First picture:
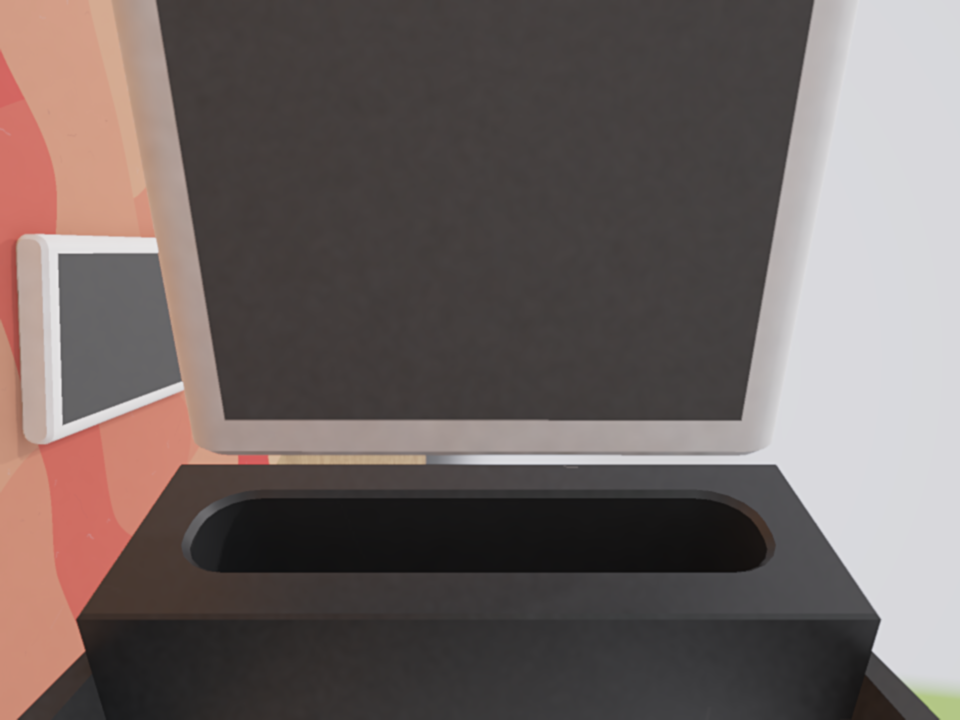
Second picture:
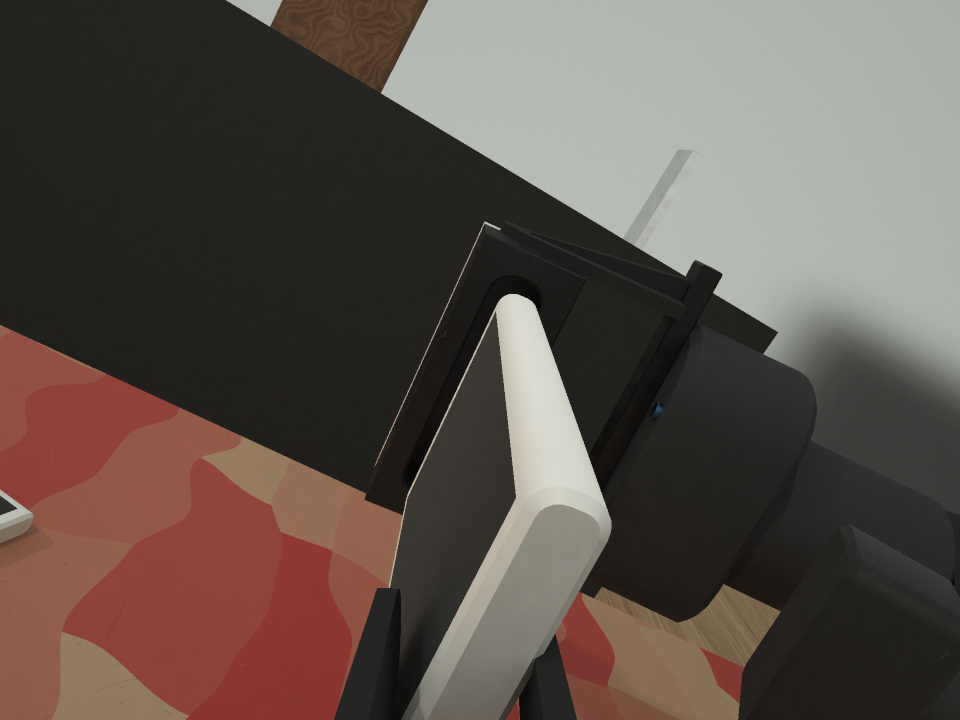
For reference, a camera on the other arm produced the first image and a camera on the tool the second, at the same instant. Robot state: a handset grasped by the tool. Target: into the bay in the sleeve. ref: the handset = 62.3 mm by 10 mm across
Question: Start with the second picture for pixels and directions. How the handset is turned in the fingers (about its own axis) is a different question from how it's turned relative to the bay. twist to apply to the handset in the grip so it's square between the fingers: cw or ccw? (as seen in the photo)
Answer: ccw
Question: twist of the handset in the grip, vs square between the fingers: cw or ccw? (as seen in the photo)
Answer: cw
